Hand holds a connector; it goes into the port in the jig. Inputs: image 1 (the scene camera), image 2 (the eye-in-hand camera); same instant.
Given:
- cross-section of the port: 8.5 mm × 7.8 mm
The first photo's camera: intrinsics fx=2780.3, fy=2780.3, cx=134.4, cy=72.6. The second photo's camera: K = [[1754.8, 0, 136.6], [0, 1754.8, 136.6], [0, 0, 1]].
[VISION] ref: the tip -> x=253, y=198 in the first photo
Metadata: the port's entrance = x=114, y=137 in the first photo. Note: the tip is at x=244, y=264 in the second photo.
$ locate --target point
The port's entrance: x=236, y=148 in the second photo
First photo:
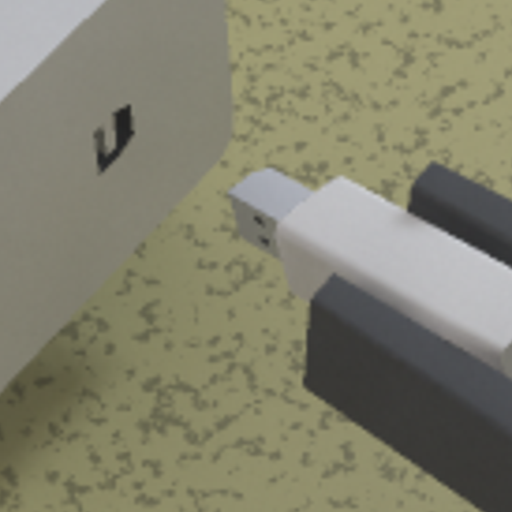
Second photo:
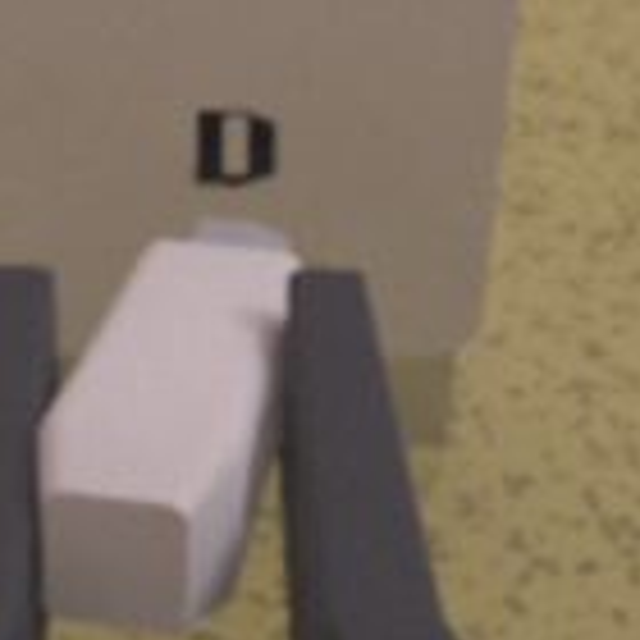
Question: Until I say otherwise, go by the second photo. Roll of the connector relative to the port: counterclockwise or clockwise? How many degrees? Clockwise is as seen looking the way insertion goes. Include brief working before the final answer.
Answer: Across its tip, its midline runs from x=202, y=260 to x=287, y=269
Matched to the port, that would run from x=202, y=260 to x=287, y=269
So it's rolled about 0°
Final answer: 0°
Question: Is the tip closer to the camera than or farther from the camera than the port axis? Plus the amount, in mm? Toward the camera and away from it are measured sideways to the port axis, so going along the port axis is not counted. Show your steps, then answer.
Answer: The second photo: tip at x=244, y=264, port at x=236, y=148
The first photo: tip at x=253, y=198, port at x=114, y=137
Let g be the gap along the axis, d the offset away from the second photo's camera, and s the offset to the right in the second photo
s ≈ 0.2 mm
In the second photo it looks 9.9 mm out along the axis: 0.5 g + 0.86 d = 9.9
In the first photo it looks 19.7 mm out along the axis: 0.89 g + 0.4 d + 0.23 s = 19.7
Solving: g = 22.9 mm, d = -1.8 mm
Final answer: 1.8 mm closer
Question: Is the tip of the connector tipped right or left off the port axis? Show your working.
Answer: Tip at x=244, y=264
30 mm back along its center line: x=177, y=418
If it were straight, that would be at x=259, y=504
The difference has a component of 75.4 px left
At about 14.37 px/mm, that's 75.4 / 14.37 = 5.2 mm
Its tail end leans asin(5.2 / 30) = 10° that way, so its tip points right
Final answer: Right
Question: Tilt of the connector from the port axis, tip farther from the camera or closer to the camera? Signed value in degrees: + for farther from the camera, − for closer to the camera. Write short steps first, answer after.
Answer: Tip at x=244, y=264
30 mm back along its center line: x=177, y=418
If it were straight, that would be at x=259, y=504
The difference has a component of 77.2 px closer to the camera
At about 11.15 px/mm, that's 77.2 / 11.15 = 6.9 mm
Its tail end leans asin(6.9 / 30) = 13° that way, so its tip points farther from the camera
Final answer: 13
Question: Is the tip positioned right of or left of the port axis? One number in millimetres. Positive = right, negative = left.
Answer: 0.2
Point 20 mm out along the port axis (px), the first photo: x=235, y=199
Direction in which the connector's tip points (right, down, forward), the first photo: [-0.63, -0.34, 0.70]
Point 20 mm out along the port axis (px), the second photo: x=242, y=264
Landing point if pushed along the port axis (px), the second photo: x=237, y=131
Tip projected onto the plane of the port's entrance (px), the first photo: x=113, y=127
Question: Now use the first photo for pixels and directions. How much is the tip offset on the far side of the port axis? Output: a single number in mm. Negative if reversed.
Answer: -1.6
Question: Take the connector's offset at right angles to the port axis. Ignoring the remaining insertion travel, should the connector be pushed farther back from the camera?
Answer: Yes.
